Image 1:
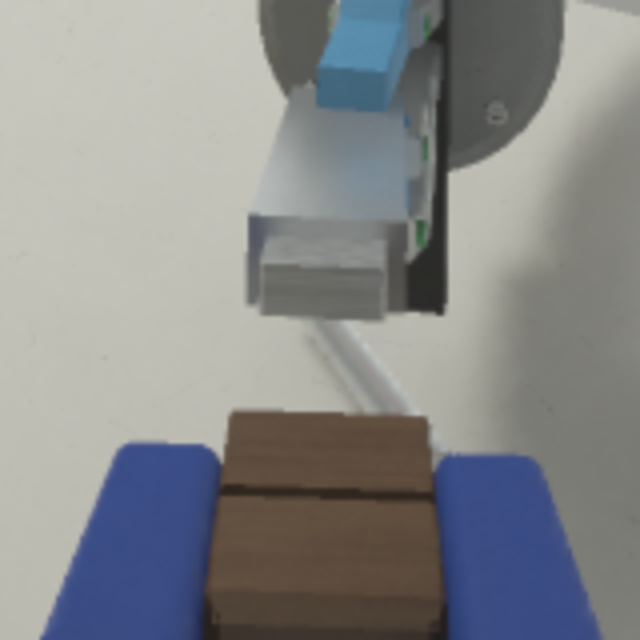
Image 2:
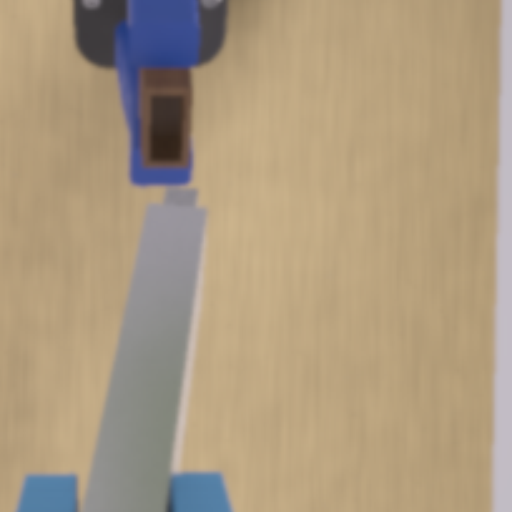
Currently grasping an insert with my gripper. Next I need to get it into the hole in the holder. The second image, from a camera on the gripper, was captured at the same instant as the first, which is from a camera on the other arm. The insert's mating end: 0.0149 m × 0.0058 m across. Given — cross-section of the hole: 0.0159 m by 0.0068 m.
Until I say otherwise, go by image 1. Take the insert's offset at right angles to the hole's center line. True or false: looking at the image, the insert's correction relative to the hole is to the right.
True

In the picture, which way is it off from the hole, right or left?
left

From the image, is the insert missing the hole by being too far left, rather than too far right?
Yes

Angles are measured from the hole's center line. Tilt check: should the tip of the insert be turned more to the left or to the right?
right

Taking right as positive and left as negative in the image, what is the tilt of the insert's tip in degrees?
-2°

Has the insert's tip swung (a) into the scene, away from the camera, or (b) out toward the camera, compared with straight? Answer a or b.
b

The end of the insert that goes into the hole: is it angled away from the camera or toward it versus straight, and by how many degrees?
Toward the camera, 9°

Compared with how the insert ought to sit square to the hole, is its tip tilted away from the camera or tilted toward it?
Toward it

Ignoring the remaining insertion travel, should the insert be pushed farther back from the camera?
Yes.
